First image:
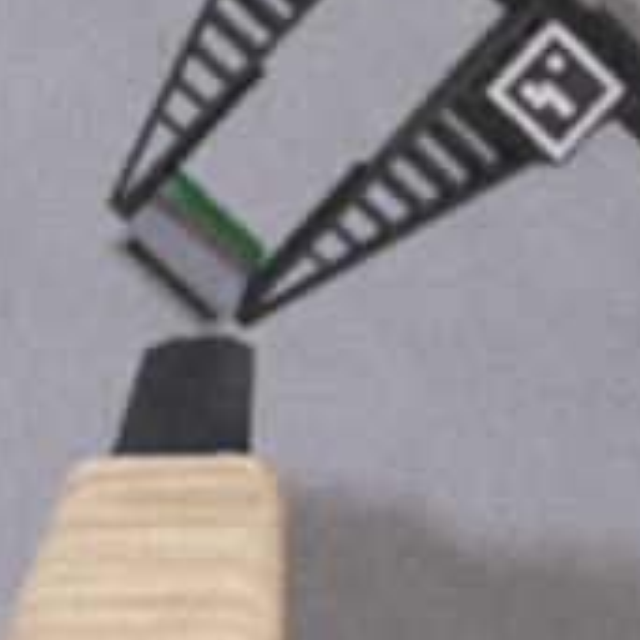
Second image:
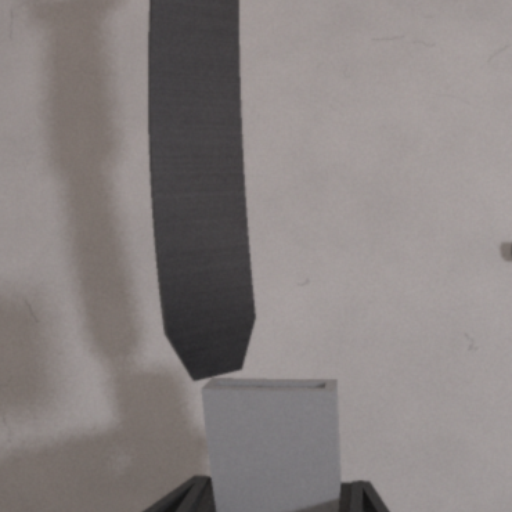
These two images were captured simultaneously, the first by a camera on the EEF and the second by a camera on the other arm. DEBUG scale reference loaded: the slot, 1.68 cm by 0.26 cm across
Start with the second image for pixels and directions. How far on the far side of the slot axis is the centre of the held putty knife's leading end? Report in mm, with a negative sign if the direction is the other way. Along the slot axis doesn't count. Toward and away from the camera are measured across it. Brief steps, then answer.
The second image: tip at (217, 375), slot at (269, 384)
The first image: tip at (202, 338), slot at (170, 280)
Let g be the gap along the axis, d the offset away from the second image's camera, and s the offset to the right in the second image
s ≈ -8.0 mm
In the second image it looks 1.8 mm out along the axis: 0.95 g + 0.31 d + 0.02 s = 1.8
In the first image it looks 4.9 mm out along the axis: 0.22 g + 0.97 d + 0.04 s = 4.9
Solving: g = 0.3 mm, d = 5.3 mm
Answer: 5.3
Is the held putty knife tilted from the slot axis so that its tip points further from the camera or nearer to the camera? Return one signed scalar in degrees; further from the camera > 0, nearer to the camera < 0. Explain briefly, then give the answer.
If it were straight, the held putty knife would be seen about 73° from end-on
It's seen about 75° from end-on
Its tail end leans 75 - 73 = 2° further from the camera, so its tip points nearer to the camera
Answer: -2
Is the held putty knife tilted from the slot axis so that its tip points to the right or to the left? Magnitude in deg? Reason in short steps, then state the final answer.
Tip at (217, 375)
50 mm back along its center line: (195, 57)
If it were straight, that would be at (211, 54)
The difference has a component of 16.6 px to the left
At about 6.31 px/mm, that's 16.6 / 6.31 = 2.6 mm
Its tail end leans asin(2.6 / 50) = 3° that way, so its tip points to the right
Answer: Right, 3 degrees
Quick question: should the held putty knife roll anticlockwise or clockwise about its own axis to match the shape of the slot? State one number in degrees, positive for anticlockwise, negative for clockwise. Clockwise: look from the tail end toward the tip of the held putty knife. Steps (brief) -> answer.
Across its tip, its midline runs from (193, 381) to (241, 369)
Matched to the slot, that would run from (192, 375) to (243, 374)
So it's rolled about 44° anticlockwise
Answer: -44
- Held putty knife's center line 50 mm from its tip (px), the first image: (180, 461)
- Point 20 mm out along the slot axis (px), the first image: (154, 310)
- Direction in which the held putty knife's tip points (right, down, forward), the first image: [-0.08, -0.26, 0.96]
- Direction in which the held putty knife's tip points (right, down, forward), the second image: [0.07, 0.99, 0.08]
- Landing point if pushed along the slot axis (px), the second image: (217, 377)
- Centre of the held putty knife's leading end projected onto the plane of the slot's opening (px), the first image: (203, 337)
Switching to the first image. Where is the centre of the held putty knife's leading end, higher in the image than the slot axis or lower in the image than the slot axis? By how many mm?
Lower, 8.4 mm
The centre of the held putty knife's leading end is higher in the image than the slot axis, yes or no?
No
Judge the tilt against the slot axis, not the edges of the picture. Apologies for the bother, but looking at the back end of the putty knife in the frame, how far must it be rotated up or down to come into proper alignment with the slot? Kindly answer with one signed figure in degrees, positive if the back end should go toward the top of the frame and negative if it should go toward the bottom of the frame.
+3°
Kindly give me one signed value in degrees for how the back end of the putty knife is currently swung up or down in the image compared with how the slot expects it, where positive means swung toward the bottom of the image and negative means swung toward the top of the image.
+3°
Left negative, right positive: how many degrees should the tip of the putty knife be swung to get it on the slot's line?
2°
